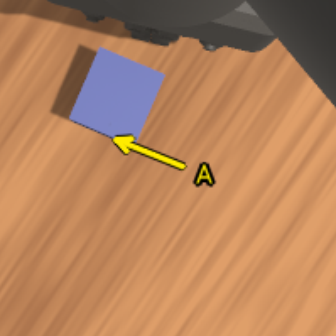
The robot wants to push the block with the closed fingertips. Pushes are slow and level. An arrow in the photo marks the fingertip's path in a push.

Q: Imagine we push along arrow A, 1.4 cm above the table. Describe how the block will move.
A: It slides, and turns clockwise by about 30° (seen from above).
